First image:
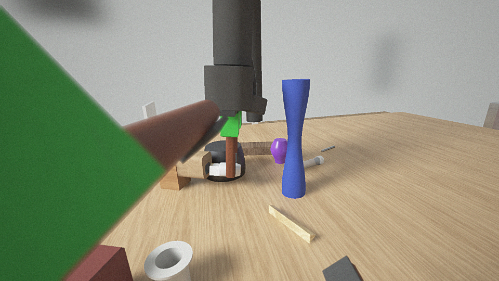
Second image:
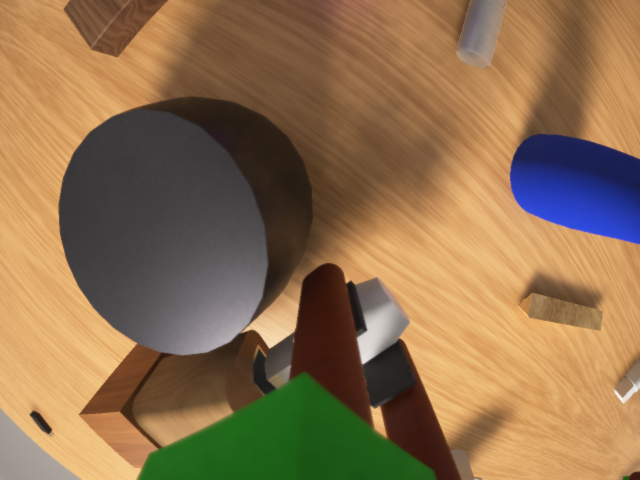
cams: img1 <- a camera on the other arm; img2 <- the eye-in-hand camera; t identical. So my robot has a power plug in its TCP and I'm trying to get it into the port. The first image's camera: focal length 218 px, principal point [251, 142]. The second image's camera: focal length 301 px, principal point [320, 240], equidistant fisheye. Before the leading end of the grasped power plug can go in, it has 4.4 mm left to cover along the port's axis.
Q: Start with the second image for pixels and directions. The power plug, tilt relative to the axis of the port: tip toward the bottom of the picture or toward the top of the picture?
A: Down
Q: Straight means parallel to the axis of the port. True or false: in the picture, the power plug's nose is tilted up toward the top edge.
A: False
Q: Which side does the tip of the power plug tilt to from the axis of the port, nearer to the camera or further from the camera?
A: Further
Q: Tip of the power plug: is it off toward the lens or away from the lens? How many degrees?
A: Away from the lens, 6°
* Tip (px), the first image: [210, 168]
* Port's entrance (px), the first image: [207, 168]
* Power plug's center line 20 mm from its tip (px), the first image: [225, 169]
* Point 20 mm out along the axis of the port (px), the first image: [221, 169]
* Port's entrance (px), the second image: [266, 377]
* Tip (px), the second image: [280, 376]
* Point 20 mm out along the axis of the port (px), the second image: [326, 359]
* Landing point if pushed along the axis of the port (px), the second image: [268, 379]
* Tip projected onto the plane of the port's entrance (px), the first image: [207, 168]
